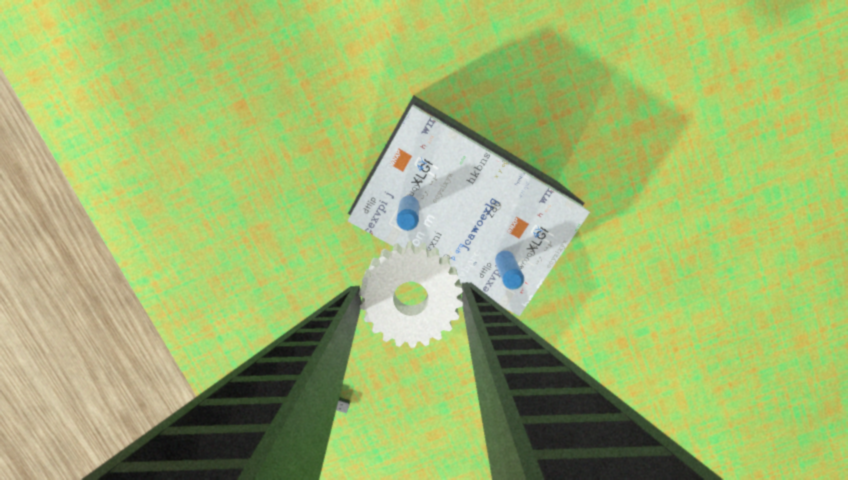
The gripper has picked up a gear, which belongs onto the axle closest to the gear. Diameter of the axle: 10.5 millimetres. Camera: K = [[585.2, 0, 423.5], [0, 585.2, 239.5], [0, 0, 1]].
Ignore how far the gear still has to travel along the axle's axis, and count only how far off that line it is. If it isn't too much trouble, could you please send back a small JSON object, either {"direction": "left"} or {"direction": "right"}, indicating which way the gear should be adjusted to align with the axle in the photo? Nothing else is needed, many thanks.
{"direction": "left"}

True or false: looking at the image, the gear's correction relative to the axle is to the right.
False

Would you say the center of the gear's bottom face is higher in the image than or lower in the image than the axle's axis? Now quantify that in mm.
lower, 0.1 mm

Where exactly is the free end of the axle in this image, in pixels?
(407, 220)

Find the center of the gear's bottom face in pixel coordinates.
(411, 289)

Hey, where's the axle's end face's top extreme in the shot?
(407, 213)

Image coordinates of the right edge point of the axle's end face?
(414, 220)

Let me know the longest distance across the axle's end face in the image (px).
14 px

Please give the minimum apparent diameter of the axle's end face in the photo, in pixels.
14 px

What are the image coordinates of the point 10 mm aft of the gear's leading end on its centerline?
(410, 298)

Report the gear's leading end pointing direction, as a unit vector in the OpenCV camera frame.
[0.00, -0.21, 0.98]

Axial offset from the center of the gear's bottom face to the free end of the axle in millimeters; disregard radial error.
Can't tell exactly from nearly end-on: roughly 66 to 94 mm. A look from the side would settle it.

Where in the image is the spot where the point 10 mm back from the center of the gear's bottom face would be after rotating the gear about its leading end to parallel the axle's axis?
(410, 301)

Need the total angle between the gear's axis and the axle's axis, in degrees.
4 deg
